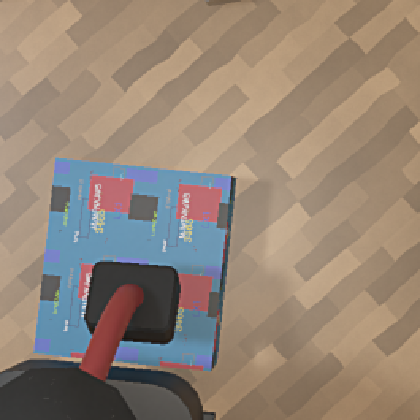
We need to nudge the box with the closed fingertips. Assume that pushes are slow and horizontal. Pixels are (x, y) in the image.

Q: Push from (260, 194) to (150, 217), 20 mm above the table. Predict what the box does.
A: It slides, and turns counterclockwise by about 20° (seen from above).

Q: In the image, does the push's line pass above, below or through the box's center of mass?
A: Above it

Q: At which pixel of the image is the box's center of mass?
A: (138, 262)
